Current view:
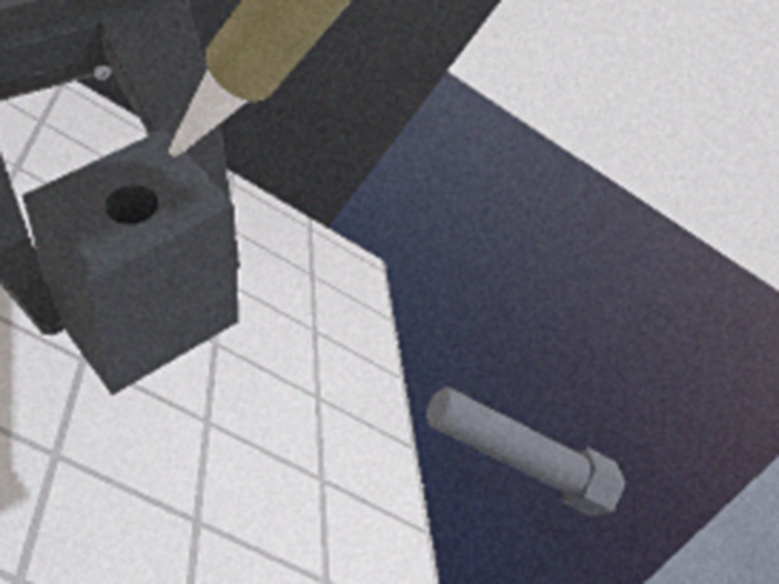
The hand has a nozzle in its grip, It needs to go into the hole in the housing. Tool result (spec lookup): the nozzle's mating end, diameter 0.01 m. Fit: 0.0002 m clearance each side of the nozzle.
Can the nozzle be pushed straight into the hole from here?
Not yet. Swing the nozzle's rear end 28 degrees left and 11 degrees away from the camera, pivoting on its tip. Move the nozzle 9 mm left and 3 mm toward the camera. Then guide it straight in.
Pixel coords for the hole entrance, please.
(131,204)
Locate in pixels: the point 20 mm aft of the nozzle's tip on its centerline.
(221,92)
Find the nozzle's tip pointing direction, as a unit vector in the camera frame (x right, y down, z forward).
[-0.54, 0.51, 0.67]
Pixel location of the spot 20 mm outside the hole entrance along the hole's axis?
(121,131)
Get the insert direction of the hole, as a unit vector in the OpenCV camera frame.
[-0.05, 0.68, 0.74]
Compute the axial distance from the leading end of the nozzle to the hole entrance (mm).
10
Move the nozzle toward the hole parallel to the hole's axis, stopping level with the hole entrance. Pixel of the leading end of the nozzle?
(177,188)
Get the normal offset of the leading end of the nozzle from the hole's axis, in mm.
9
